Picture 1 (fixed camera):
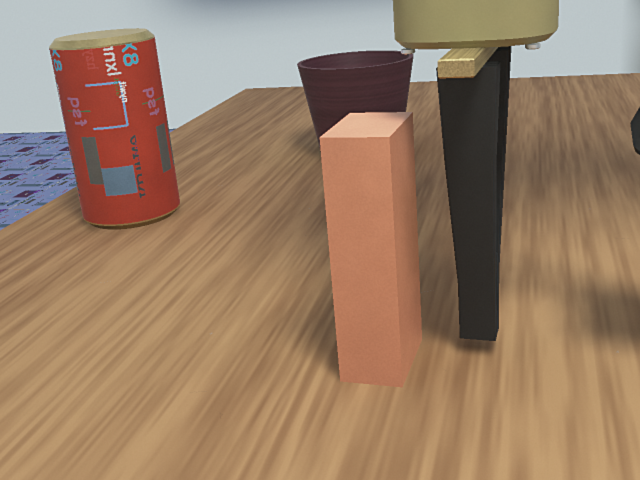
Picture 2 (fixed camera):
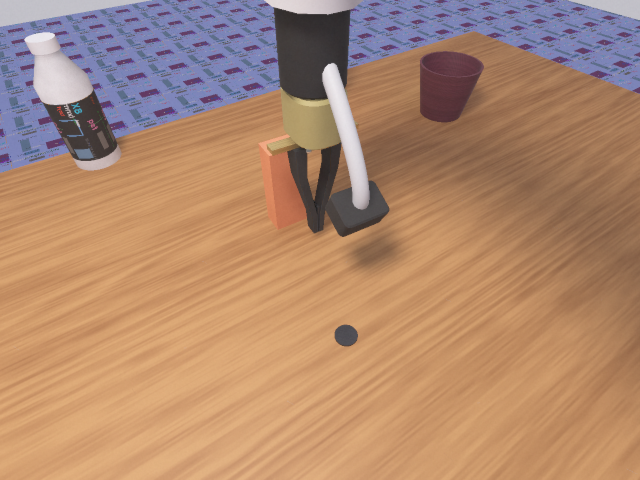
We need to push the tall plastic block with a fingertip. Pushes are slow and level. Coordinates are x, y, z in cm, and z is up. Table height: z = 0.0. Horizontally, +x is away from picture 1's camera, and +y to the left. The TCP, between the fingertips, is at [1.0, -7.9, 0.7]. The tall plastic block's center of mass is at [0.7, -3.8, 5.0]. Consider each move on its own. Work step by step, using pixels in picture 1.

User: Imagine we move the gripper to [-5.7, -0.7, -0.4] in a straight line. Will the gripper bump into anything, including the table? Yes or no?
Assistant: Path of the gripper's tip: [479, 333] to [307, 465]
Height above the table: 0.7 cm to -0.4 cm
After 3.3 cm, a finger hits the tall plastic block at [401, 123].
Answer: Yes

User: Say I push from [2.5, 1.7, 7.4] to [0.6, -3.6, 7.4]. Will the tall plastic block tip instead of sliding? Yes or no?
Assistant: Center of mass: [376, 248]
Path: [236, 188] to [368, 191]
The push is 7.4 cm up, and the edge of the base is 1.3 cm past the center of mass.
Tipping takes table friction over about 0.2, and most tables have more.
Answer: Yes

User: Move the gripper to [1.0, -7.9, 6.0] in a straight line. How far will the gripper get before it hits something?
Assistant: Path of the gripper's tip: [479, 333] to [478, 214]
Height above the table: 0.7 cm to 6.0 cm
Nothing is in the way.
Answer: All the way
